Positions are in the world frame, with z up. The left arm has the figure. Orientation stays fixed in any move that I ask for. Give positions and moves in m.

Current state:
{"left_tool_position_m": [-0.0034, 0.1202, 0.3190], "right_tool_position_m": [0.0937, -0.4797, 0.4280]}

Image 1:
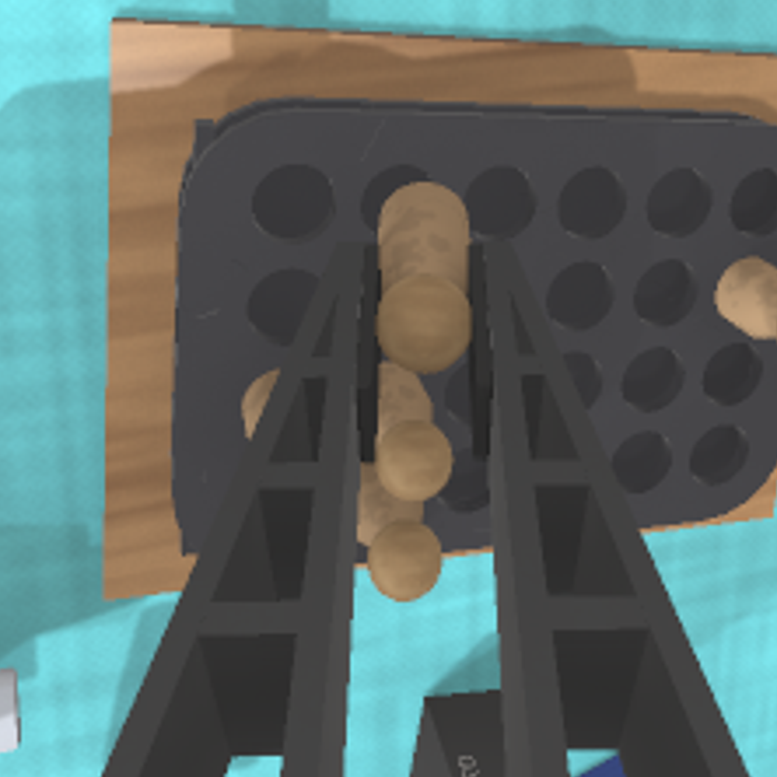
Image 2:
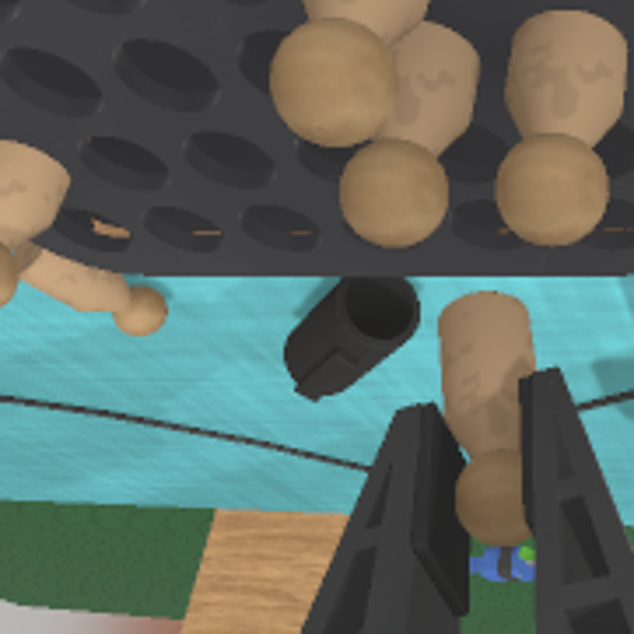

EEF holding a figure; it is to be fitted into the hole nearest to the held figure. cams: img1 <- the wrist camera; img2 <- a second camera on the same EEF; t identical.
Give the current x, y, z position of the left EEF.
[-0.0034, 0.1202, 0.3190]
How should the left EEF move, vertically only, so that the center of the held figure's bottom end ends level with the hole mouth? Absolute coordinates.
[-0.0034, 0.1202, 0.3042]
